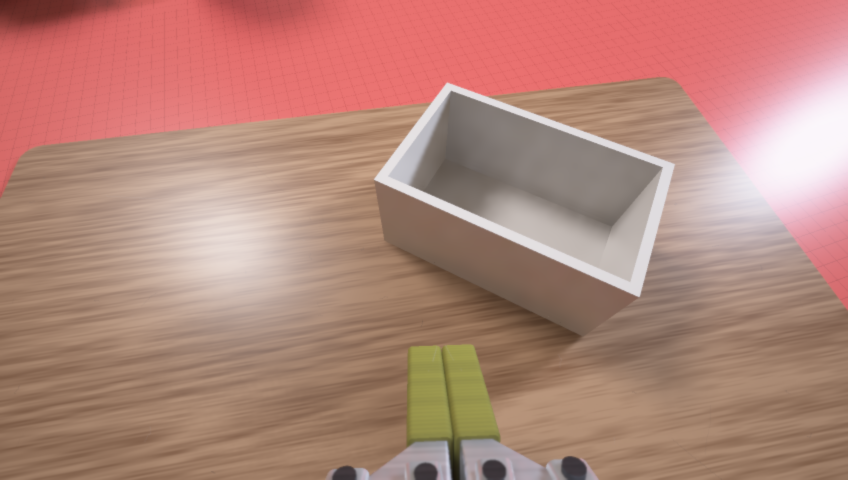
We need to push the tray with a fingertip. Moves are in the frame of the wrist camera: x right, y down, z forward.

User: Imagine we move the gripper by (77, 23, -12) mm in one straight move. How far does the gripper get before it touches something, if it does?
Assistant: All the way

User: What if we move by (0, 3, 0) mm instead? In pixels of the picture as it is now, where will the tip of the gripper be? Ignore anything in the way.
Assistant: (441, 390)

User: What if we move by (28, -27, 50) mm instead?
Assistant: (499, 277)

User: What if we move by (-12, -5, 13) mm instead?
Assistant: (403, 351)

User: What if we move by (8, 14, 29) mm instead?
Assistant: (459, 387)

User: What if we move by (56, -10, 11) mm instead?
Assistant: (602, 338)

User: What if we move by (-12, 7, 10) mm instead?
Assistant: (406, 388)

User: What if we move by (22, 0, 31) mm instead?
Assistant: (493, 351)
